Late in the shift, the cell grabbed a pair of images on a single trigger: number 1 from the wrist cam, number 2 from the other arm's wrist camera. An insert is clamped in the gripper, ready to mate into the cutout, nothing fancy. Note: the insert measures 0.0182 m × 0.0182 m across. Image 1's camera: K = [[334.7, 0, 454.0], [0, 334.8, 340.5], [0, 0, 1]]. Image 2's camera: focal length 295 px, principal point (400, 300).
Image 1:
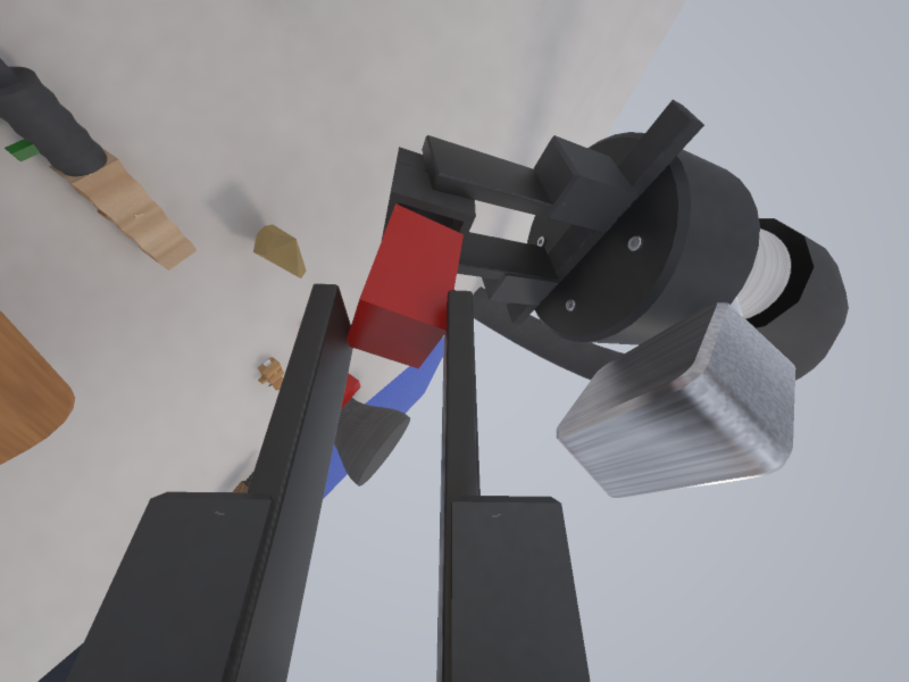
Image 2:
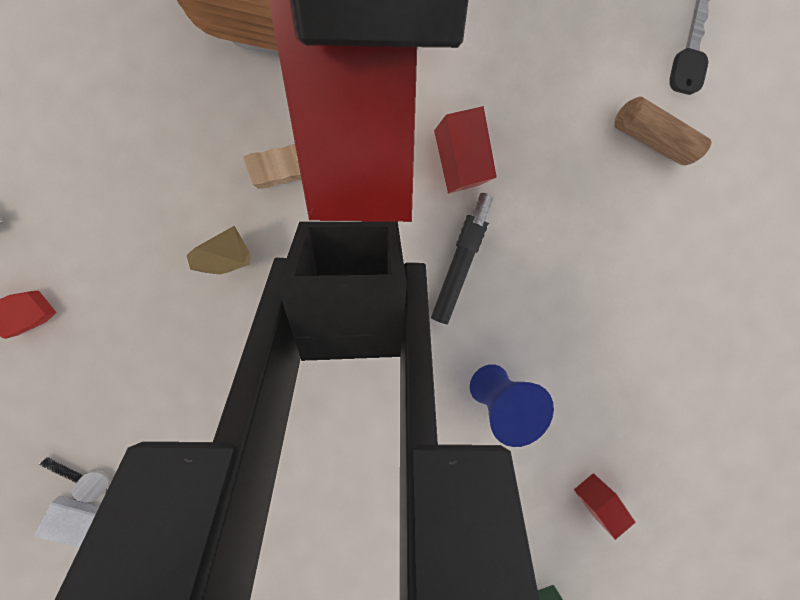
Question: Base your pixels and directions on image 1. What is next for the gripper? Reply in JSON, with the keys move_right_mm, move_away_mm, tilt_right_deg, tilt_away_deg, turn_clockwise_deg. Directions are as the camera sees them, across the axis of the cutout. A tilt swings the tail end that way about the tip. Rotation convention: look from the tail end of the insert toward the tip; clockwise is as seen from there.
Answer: {"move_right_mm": 1.3, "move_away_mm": 4.8, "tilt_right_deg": 7, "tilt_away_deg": 0, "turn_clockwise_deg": -5}
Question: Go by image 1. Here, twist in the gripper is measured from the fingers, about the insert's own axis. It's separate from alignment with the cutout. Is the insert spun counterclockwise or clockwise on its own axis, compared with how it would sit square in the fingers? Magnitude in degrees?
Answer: Clockwise, 19.9°
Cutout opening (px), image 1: (423, 238)
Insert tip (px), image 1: (418, 245)
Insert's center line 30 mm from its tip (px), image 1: (394, 334)
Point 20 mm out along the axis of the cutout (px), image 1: (420, 288)
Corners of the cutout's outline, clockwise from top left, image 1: (398, 202), (464, 221), (444, 268), (387, 254)
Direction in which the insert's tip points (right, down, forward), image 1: [0.12, -0.81, 0.57]
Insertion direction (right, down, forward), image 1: [0.00, -0.82, 0.57]
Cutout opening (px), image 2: (346, 248)
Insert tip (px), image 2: (365, 204)
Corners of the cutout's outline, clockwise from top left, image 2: (308, 226), (387, 226), (392, 274), (294, 276)
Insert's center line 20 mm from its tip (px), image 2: (358, 80)
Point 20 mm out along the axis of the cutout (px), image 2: (336, 148)
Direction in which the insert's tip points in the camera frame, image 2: [-0.01, 0.81, 0.59]
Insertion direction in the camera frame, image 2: [-0.04, 0.73, 0.68]
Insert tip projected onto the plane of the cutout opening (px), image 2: (367, 243)
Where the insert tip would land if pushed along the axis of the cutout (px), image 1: (420, 224)
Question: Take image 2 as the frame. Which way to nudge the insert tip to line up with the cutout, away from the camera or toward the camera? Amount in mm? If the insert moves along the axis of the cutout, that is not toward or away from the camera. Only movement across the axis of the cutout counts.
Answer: Toward, 1.8 mm
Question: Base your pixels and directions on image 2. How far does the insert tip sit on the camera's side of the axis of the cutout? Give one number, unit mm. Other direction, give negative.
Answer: -1.8
